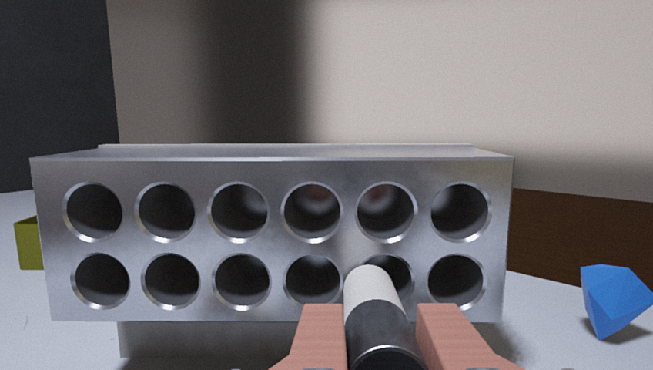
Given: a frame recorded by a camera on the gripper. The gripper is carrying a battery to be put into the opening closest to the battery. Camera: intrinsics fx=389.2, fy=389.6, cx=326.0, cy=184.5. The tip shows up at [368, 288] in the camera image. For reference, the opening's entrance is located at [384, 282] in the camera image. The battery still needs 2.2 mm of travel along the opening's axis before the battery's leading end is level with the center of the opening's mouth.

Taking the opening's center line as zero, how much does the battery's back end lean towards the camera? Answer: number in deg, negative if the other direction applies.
7

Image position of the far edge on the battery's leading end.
[374, 312]

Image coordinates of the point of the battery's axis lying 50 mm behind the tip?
[381, 354]

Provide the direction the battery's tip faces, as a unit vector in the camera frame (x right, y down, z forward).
[0.04, -0.05, 1.00]

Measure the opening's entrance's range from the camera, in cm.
15.2 cm

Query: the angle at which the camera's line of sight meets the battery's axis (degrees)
18°

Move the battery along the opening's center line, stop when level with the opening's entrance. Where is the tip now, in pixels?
[367, 286]

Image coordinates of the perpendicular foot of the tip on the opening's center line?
[385, 284]
